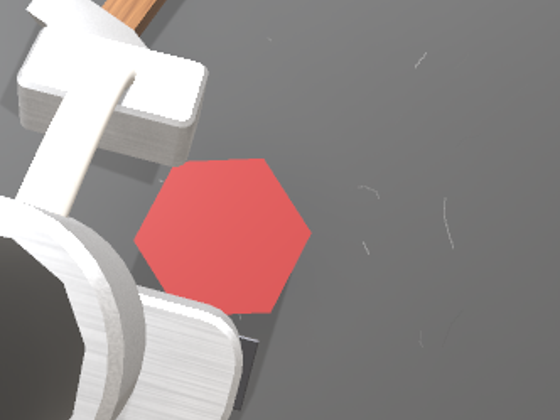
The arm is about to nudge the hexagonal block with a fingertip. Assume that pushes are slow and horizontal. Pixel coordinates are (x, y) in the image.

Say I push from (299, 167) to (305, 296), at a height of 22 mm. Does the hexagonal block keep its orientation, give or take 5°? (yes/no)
no
